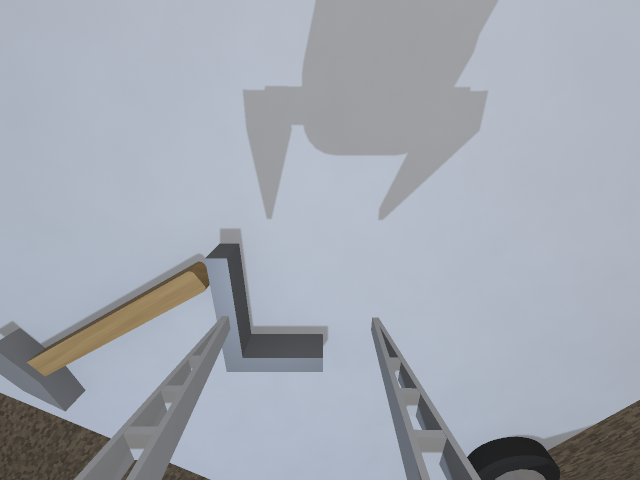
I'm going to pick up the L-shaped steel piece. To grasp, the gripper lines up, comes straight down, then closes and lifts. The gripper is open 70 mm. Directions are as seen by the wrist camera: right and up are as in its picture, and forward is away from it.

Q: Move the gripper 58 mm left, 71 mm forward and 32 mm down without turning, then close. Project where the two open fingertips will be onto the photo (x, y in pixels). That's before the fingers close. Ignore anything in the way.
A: [188, 334] and [278, 335]

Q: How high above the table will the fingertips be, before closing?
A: 20 mm

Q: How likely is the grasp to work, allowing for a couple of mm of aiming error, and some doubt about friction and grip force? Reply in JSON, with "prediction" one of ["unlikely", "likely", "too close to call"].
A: {"prediction": "likely"}
